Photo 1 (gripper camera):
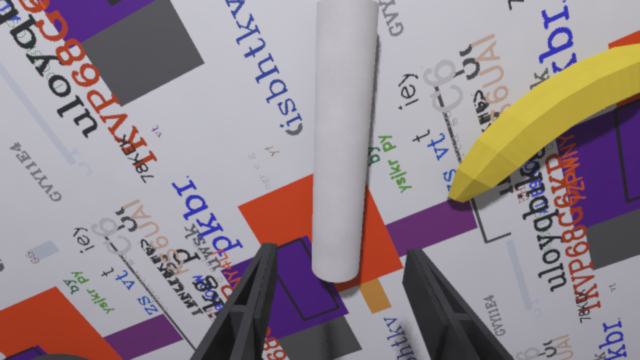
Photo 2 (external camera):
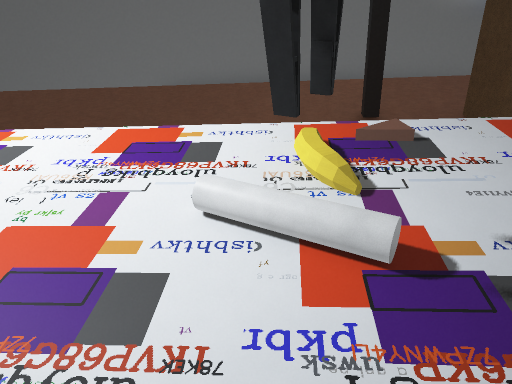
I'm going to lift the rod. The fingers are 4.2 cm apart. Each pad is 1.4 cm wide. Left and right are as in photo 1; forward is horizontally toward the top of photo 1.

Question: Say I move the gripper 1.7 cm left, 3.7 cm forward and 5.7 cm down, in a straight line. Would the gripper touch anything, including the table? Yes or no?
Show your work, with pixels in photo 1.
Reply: Path of the gripper's tip: [341, 263] to [298, 121]
Height above the table: 9.6 cm to 3.9 cm
Nothing is in the way.
Answer: No
